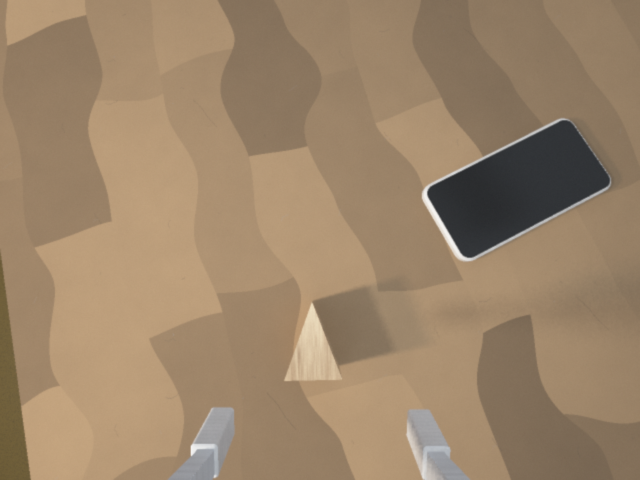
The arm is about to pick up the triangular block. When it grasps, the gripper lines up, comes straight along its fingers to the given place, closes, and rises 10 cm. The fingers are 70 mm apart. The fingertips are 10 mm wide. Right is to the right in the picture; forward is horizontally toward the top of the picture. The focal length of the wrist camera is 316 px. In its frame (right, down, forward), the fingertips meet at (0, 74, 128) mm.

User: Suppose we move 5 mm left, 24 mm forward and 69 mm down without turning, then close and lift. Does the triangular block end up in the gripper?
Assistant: No.

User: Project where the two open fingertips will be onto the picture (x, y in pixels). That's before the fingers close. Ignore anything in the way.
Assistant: (257, 335) and (367, 336)

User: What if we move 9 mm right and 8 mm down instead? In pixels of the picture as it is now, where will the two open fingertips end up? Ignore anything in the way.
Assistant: (259, 413) and (422, 415)

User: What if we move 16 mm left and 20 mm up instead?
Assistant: (173, 444) and (376, 446)
